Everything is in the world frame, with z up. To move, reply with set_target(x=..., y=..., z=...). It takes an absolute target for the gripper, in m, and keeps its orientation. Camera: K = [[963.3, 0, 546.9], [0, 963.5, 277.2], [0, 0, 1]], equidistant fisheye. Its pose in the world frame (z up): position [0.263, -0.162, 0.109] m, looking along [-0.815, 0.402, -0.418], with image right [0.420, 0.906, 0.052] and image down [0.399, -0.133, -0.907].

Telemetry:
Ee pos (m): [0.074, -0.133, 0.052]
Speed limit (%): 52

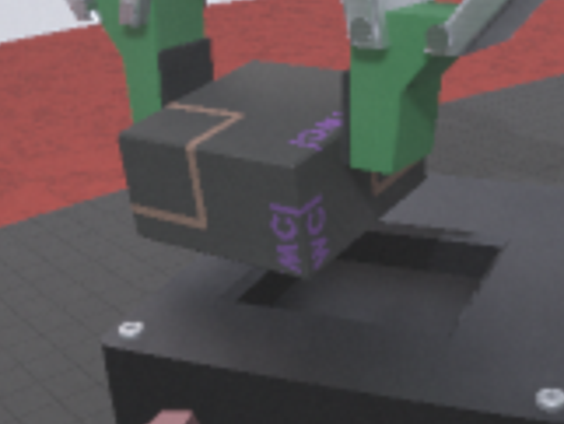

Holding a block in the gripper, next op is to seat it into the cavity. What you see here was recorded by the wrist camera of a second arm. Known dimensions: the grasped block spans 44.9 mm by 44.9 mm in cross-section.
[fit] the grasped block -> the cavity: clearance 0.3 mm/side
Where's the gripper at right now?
[0.074, -0.133, 0.052]
